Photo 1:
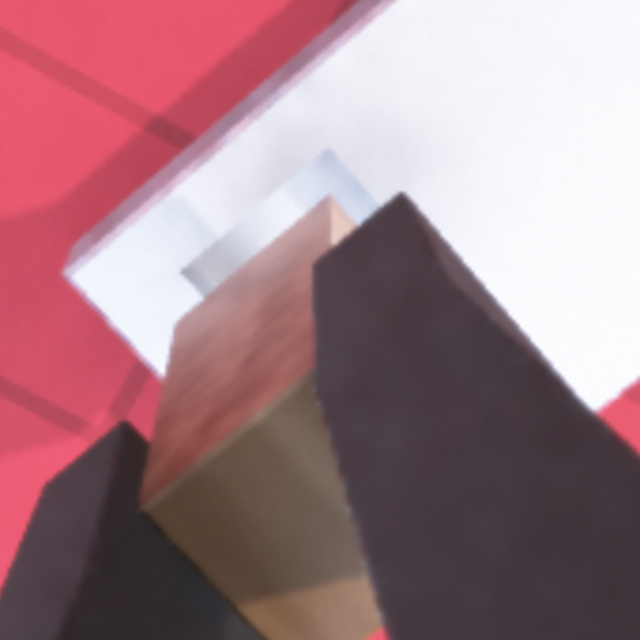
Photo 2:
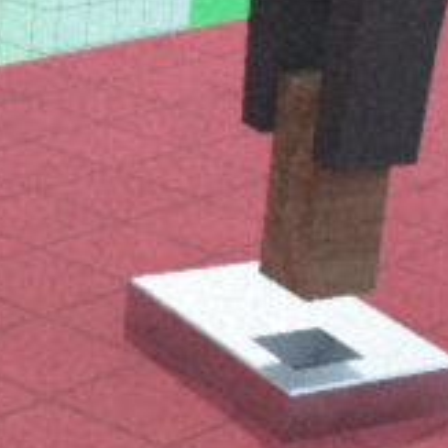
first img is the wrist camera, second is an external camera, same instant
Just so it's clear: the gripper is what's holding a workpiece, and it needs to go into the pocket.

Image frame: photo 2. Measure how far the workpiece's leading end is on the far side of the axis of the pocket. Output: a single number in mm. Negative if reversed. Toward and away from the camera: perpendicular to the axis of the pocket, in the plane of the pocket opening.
0
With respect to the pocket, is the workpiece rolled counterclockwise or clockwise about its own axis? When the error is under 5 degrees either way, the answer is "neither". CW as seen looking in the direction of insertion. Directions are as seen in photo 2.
neither
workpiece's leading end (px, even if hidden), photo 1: (317, 331)
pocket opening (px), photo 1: (317, 282)
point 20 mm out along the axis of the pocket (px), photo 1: (318, 348)
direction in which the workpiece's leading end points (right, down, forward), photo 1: [0.00, -0.34, 0.94]
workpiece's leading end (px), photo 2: (316, 283)
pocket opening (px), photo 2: (307, 348)
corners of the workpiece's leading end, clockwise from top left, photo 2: (260, 274), (326, 265), (372, 292), (305, 302)
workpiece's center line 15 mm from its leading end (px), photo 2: (324, 215)
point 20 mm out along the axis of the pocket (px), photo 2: (318, 258)
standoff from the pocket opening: 14 mm
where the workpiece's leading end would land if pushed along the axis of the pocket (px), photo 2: (308, 348)
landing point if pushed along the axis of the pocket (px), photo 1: (317, 285)
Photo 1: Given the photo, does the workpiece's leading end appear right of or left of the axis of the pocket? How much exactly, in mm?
0 mm
